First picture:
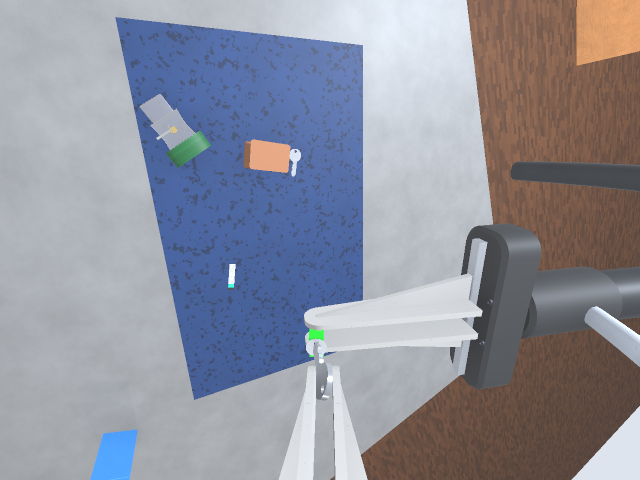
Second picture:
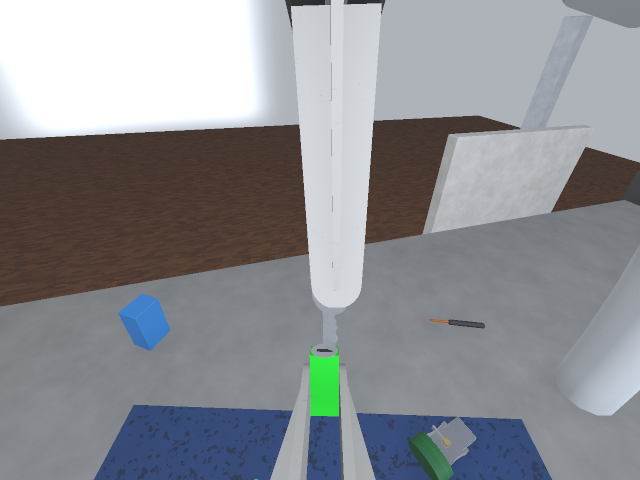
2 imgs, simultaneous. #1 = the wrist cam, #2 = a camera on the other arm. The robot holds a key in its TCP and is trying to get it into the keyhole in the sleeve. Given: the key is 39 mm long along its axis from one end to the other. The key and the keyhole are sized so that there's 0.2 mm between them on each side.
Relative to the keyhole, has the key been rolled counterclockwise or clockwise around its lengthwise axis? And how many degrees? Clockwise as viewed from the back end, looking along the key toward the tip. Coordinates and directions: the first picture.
clockwise, 23°
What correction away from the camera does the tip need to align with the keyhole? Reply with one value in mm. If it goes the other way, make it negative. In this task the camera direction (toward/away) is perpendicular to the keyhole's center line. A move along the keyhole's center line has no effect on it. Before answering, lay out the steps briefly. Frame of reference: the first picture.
The first picture: tip at (316, 344), keyhole at (316, 347)
The second picture: tip at (331, 348), keyhole at (324, 350)
Let g be the gap along the axis, d the offset away from the first picture's camera, and s the offset to the right in the first picture
s ≈ -0.2 mm
In the first picture it looks -1.9 mm out along the axis: 0.63 g + 0.77 d = -1.9
In the second picture it looks 0.8 mm out along the axis: 0.87 g + 0.04 d - 0.49 s = 0.8
Solving: g = 1.0 mm, d = -3.2 mm
=> +3.2
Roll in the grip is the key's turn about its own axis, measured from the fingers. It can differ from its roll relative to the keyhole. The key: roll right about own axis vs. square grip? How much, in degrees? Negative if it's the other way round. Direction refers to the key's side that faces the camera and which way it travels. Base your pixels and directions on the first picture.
+23
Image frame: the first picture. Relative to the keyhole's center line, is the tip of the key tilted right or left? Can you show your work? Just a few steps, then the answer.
Tip at (316, 344)
30 mm back along its center line: (323, 381)
If it were straight, that would be at (314, 381)
The difference has a component of 9.4 px right
At about 1.88 px/mm, that's 9.4 / 1.88 = 5.0 mm
Its back end leans asin(5.0 / 30) = 10° that way, so its tip points left
=> left
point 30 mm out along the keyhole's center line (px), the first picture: (314, 385)
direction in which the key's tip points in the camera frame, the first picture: [-0.15, -0.32, 0.93]
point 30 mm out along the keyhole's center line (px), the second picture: (324, 293)
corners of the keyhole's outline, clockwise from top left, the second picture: (316, 348), (332, 348), (332, 351), (316, 351)
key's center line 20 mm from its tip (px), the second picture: (330, 314)
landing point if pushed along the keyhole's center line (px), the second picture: (331, 350)
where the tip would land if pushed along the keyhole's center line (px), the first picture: (316, 343)
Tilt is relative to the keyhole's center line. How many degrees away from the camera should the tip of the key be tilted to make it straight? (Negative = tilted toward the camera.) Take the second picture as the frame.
-10°
